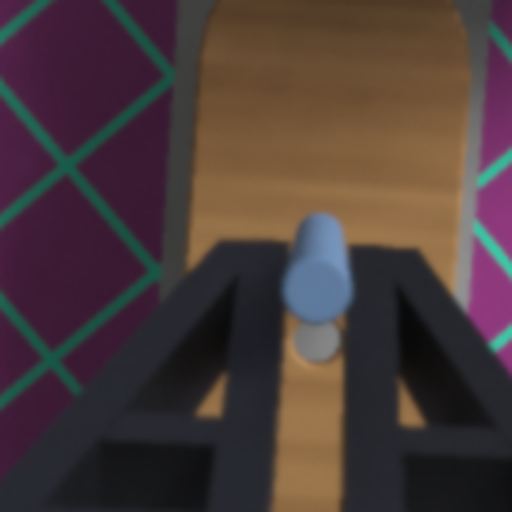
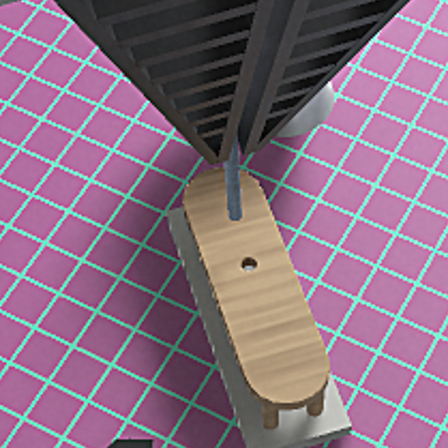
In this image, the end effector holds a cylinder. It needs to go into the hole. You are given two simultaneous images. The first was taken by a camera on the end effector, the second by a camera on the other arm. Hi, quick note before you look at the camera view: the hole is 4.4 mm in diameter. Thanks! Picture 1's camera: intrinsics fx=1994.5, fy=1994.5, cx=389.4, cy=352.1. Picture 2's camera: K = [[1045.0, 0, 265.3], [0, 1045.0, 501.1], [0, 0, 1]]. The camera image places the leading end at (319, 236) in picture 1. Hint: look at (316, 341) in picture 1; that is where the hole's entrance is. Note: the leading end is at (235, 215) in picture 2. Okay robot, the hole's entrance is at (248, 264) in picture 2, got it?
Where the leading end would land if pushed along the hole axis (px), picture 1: (317, 233)
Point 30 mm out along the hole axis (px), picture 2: (246, 199)
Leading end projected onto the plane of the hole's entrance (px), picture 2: (236, 238)
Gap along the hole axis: 10.9 mm
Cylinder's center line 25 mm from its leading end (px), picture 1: (318, 255)
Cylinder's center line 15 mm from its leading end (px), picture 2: (232, 183)
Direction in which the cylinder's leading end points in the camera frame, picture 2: [0.01, 0.34, 0.94]
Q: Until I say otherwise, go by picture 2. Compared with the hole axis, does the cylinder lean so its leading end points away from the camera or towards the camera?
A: Away
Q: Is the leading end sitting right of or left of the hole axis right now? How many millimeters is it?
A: Left, 3.3 mm
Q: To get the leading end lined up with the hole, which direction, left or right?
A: Right
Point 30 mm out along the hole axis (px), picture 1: (322, 373)
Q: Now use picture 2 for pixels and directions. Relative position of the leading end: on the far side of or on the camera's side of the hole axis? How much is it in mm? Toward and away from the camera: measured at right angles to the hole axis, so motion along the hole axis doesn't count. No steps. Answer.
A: Far side, 9.4 mm
